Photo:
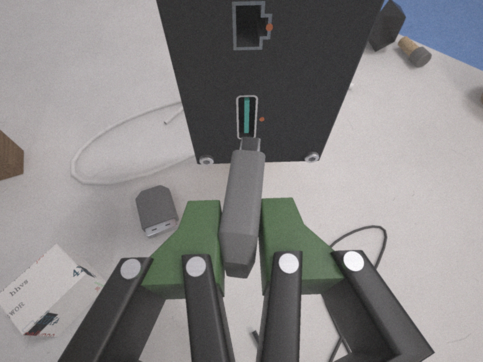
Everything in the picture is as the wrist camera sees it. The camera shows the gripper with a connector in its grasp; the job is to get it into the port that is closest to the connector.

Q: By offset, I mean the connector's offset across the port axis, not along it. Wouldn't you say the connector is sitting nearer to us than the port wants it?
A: Yes

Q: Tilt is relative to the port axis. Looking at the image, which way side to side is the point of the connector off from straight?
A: Right

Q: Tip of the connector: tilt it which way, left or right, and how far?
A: 8.6° to the left

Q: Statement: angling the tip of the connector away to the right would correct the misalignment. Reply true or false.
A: false
